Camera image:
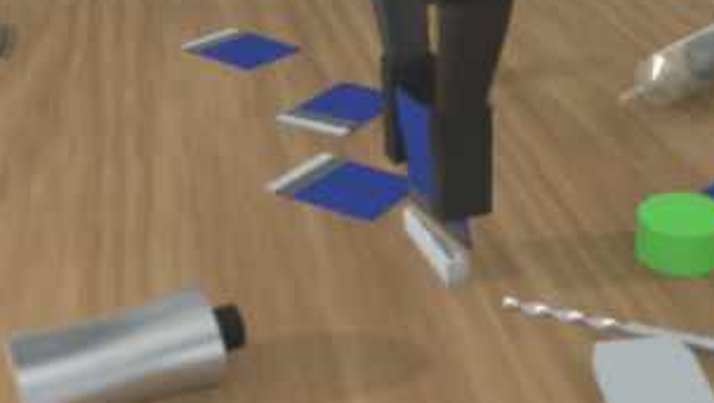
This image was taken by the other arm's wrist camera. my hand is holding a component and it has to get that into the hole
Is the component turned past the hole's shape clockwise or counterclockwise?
counterclockwise
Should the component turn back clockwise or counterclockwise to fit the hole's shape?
clockwise
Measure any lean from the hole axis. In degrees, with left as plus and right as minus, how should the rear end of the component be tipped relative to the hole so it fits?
-4.9°
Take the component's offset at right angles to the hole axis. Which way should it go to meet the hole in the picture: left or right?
Left
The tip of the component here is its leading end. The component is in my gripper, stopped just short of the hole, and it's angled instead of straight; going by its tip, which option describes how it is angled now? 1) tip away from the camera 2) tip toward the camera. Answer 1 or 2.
1
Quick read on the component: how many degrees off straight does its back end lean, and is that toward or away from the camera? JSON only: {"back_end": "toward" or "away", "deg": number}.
{"back_end": "toward", "deg": 7.6}
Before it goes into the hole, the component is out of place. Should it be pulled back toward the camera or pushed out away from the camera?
Pushed out
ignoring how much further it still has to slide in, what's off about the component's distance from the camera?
it's too close
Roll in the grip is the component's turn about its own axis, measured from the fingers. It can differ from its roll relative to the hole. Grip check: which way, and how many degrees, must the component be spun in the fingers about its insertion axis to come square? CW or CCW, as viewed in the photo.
CW 9.8°
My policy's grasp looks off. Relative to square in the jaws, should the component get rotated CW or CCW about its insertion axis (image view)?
CW
